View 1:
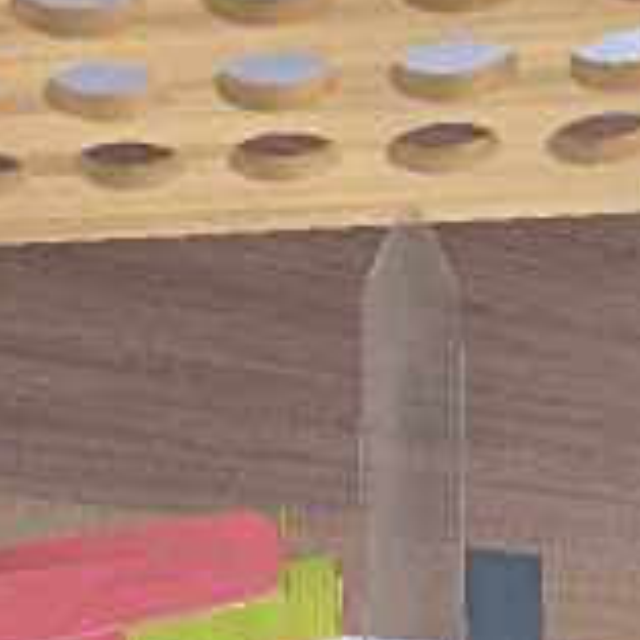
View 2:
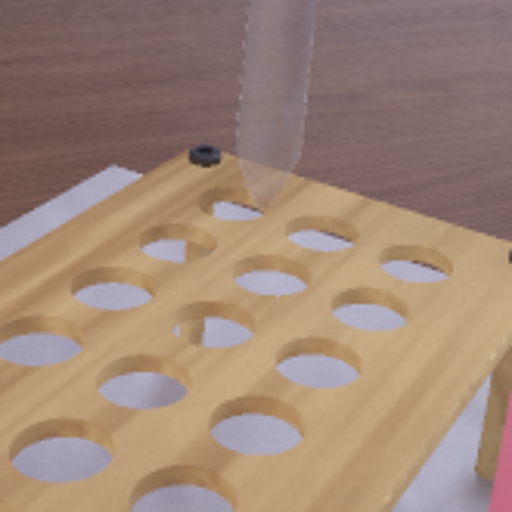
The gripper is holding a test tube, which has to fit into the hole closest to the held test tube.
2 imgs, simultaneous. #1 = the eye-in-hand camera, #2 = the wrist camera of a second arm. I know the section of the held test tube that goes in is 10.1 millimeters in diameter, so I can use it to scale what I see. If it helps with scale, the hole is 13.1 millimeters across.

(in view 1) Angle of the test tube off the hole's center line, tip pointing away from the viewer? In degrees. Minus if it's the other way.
0
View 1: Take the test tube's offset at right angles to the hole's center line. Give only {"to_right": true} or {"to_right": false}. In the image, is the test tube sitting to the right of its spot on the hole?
{"to_right": false}
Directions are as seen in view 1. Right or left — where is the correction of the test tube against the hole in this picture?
Right
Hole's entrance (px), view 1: (453, 72)
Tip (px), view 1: (408, 211)
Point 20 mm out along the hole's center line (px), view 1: (455, 264)
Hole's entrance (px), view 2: (271, 274)
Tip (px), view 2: (262, 204)
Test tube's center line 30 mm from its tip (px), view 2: (280, 23)
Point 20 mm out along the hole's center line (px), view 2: (283, 163)
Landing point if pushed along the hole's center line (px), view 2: (254, 285)
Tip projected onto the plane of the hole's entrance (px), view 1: (407, 72)
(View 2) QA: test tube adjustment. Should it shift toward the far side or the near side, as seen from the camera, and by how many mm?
Far side, 4 mm
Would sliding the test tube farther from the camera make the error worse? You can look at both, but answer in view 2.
No
